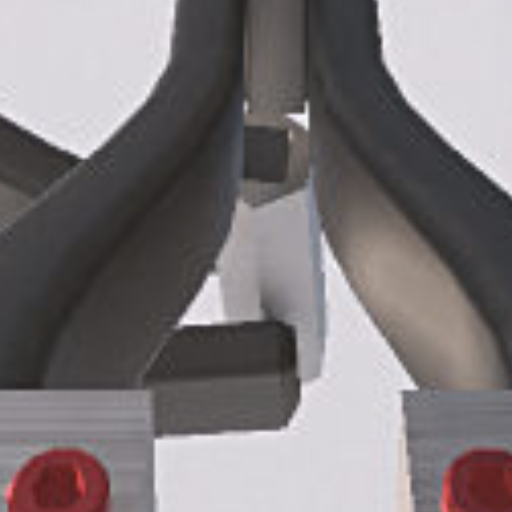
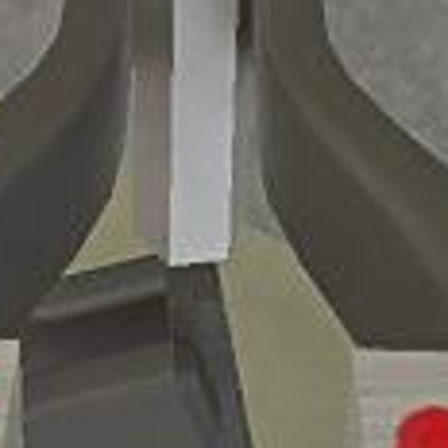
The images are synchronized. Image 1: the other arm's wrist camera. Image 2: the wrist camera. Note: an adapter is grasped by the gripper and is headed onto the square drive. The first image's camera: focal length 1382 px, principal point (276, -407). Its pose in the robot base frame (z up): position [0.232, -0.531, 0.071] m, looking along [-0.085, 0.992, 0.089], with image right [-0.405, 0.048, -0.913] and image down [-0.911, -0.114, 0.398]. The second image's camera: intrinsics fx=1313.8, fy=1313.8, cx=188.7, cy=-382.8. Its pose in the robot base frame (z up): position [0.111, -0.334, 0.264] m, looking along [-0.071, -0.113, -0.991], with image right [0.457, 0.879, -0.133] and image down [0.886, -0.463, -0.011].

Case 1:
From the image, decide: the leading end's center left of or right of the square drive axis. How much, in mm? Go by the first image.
1.9 mm left

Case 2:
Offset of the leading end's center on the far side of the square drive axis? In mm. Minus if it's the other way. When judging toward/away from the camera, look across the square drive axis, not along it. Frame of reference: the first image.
1.4

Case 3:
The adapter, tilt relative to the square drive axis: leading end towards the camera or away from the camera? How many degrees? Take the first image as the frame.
9.9° towards

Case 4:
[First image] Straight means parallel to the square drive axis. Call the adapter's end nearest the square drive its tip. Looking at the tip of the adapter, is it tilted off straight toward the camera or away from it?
Toward

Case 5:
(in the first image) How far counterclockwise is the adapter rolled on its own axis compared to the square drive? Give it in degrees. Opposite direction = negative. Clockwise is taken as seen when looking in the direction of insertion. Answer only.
9.4

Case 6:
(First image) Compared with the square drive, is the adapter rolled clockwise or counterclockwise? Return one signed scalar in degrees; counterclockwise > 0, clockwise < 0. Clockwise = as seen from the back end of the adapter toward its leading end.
9.4

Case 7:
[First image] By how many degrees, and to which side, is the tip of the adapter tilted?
3.3° to the left

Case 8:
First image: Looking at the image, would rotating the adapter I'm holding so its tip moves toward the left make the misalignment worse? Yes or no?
Yes
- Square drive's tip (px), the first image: (276, 91)
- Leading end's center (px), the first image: (259, 153)
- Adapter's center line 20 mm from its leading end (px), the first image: (269, 248)
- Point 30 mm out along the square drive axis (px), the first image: (276, 281)
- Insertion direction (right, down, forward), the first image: [0.00, -0.90, -0.44]
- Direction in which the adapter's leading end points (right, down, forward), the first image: [-0.06, -0.81, -0.58]
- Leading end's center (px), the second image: (189, 225)
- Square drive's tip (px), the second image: (191, 281)
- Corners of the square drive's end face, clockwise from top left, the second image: (165, 262), (216, 256), (218, 300), (165, 307)
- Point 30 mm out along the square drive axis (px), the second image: (150, 85)
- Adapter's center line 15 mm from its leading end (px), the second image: (192, 118)
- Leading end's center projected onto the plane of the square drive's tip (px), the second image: (203, 293)
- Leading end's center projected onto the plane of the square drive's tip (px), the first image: (258, 81)

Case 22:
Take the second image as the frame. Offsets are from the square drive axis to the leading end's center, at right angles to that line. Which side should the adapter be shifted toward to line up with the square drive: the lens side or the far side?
the far side
